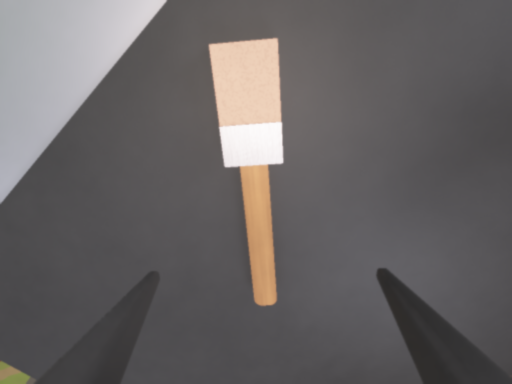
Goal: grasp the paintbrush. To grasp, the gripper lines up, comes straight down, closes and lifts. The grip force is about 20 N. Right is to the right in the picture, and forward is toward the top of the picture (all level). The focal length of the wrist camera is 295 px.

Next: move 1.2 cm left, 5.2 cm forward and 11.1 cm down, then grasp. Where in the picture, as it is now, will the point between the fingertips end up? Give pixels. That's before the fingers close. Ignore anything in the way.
(244, 73)

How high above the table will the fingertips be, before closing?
0.8 cm

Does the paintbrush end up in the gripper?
Yes

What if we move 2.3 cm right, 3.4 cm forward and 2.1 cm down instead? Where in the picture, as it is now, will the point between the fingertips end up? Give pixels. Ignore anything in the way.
(337, 150)

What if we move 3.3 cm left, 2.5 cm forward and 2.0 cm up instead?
(116, 246)

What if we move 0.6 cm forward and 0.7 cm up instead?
(267, 273)

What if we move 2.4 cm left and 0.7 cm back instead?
(192, 289)

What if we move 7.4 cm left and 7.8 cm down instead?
(131, 177)

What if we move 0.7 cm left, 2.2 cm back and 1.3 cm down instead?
(248, 294)

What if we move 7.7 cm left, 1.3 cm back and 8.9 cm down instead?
(137, 189)
